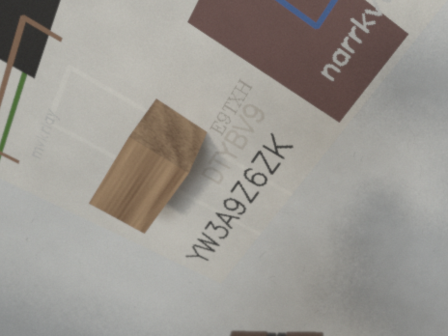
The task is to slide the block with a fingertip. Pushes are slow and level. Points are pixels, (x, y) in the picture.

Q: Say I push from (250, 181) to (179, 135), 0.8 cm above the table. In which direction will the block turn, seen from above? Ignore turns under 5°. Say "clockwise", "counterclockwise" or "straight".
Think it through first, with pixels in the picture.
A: In the picture, it goes mostly left.
The center of mass is at (150, 166). Projected to the push's height, it's at (157, 154).
The push's line passes above the center of mass.
Pushing left, above the center of mass, turns it counterclockwise.
Answer: counterclockwise
